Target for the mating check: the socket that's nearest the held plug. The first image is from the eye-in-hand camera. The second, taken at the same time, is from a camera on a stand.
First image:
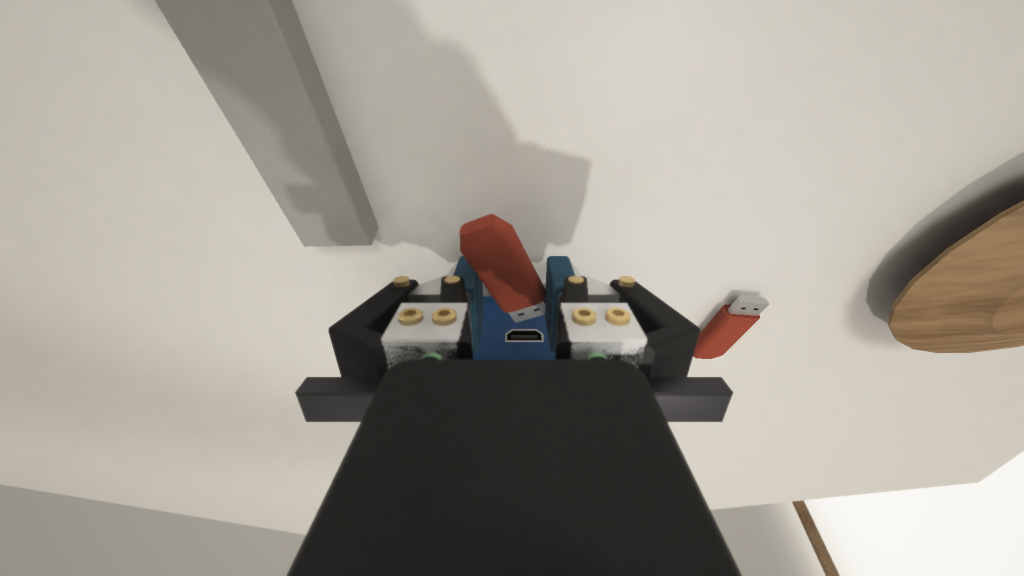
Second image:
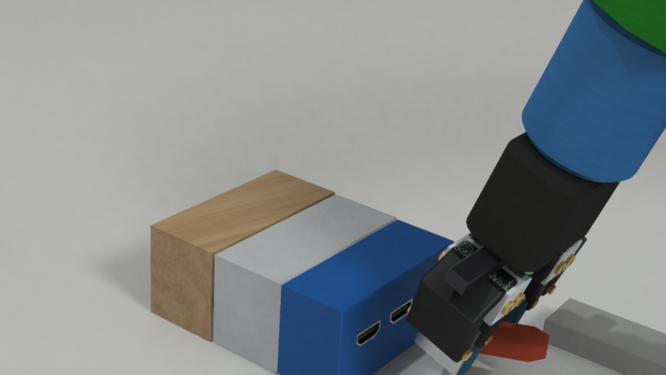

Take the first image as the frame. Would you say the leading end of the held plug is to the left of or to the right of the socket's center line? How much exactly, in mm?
2.7 mm right

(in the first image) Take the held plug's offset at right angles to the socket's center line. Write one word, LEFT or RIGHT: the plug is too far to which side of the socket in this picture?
RIGHT

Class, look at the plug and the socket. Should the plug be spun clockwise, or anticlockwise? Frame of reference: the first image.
clockwise

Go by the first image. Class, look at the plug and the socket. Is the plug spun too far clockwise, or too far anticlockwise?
anticlockwise

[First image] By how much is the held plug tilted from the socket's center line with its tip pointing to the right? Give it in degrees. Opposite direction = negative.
22

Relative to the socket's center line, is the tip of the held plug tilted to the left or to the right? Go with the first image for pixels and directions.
Right

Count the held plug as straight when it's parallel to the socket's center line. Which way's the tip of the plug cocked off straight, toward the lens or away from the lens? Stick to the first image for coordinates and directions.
Away

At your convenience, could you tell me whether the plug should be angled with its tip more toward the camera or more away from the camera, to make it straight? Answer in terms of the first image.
Toward

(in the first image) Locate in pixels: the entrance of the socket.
(524, 335)

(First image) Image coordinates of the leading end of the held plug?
(532, 313)

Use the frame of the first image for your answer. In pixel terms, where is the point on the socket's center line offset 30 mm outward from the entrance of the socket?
(526, 287)

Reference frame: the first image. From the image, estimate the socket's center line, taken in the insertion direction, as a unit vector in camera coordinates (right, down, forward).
[0.00, 0.67, 0.74]

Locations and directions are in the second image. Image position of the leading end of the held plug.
(429, 326)

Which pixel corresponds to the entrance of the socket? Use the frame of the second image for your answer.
(401, 312)

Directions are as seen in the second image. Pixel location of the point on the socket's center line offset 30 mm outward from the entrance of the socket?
(462, 339)

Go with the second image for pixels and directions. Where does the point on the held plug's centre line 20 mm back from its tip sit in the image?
(478, 335)

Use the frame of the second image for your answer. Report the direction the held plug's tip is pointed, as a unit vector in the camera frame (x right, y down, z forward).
[-0.96, -0.14, 0.23]

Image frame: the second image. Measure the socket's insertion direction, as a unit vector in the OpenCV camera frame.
[-0.79, -0.30, 0.53]

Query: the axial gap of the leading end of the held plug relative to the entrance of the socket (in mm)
15.9

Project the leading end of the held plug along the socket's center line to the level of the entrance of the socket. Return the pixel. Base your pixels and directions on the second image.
(397, 312)

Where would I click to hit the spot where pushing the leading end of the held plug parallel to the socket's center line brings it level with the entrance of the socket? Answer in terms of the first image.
(530, 337)

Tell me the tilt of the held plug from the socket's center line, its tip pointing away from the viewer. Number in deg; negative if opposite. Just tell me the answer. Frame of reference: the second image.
-17
